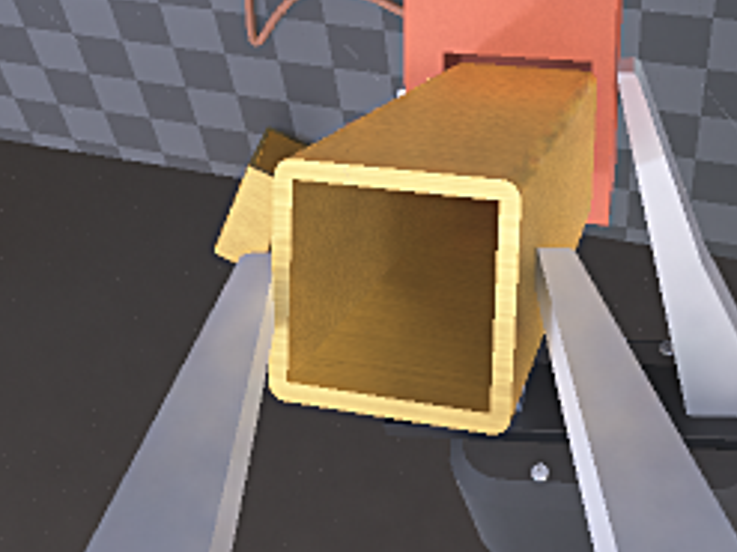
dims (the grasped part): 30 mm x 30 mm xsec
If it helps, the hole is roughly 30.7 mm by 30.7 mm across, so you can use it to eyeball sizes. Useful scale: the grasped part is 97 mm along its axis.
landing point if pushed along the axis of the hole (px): [523, 132]
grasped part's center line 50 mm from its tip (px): [471, 197]
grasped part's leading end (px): [520, 139]
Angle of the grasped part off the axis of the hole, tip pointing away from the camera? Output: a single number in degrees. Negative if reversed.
+10.6
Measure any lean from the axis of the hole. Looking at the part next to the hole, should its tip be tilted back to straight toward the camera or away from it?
Its tip should be tilted back toward the camera.
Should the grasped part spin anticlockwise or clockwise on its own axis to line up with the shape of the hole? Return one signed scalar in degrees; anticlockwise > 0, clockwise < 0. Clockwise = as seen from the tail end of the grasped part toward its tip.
0.0
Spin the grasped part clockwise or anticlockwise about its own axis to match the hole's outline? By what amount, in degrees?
0.0 deg
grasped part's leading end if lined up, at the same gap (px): [513, 132]
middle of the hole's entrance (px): [515, 126]
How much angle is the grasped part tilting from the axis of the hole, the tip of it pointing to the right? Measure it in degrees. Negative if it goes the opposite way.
+5.0
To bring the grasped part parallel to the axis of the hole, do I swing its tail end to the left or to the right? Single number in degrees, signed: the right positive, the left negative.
+5.0
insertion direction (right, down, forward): [0.23, -0.27, 0.93]
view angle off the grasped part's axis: 14.3 deg
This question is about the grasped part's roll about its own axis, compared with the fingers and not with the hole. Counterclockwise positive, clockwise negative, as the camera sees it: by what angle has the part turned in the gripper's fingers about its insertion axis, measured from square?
-3.1°
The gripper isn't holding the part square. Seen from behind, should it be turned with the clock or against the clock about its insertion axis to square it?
It should be turned against the clock.
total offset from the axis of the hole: 2.1 mm
